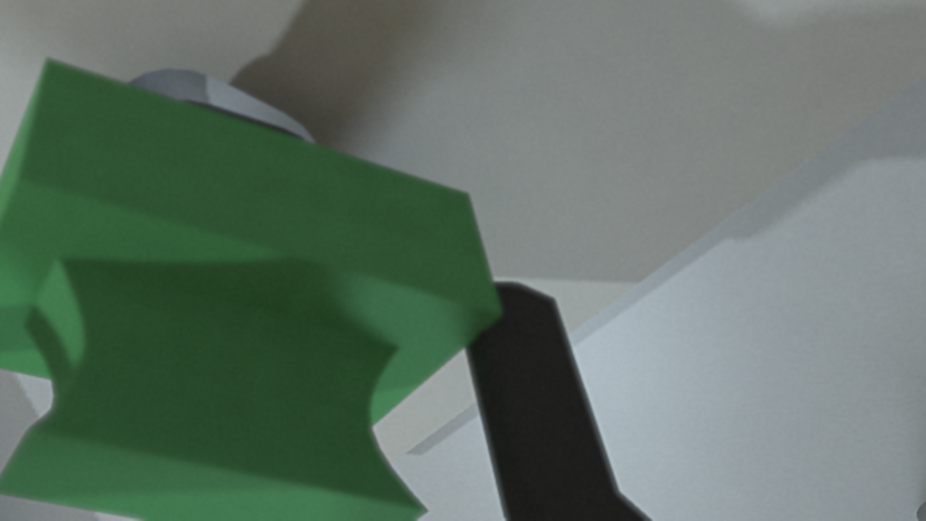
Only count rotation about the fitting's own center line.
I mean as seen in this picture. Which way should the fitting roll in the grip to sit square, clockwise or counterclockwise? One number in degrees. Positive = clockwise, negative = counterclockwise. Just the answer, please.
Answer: -23

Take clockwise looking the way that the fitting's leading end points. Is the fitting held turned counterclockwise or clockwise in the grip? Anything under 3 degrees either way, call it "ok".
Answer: Clockwise
